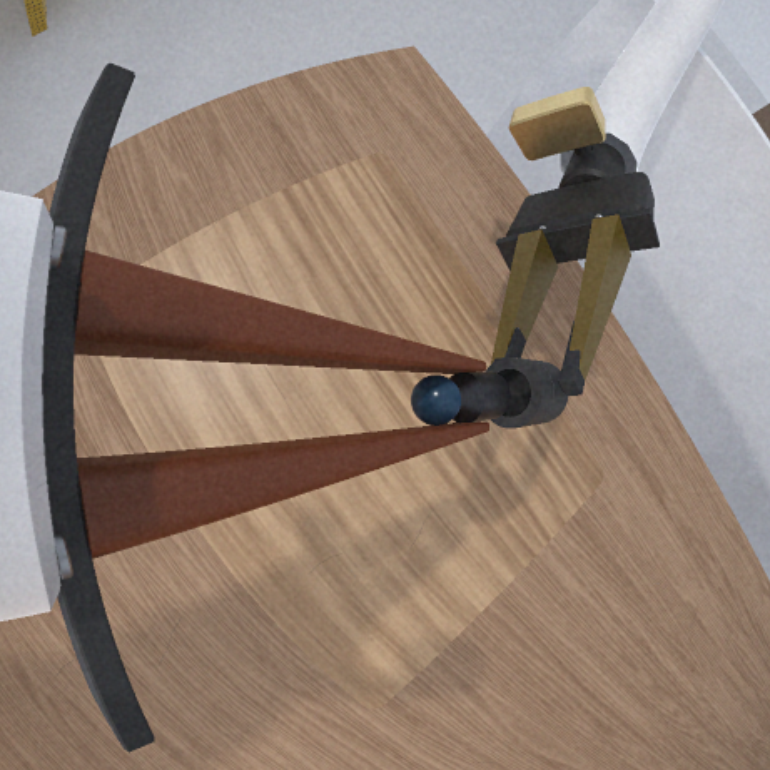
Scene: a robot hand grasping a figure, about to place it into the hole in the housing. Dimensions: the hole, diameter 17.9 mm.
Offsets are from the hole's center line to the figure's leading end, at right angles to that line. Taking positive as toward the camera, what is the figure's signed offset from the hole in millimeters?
-5 mm
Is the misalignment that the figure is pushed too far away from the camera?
Yes
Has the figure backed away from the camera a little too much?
Yes
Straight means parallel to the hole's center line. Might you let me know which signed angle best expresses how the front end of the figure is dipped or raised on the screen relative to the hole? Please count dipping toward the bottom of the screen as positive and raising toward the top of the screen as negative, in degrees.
-2°
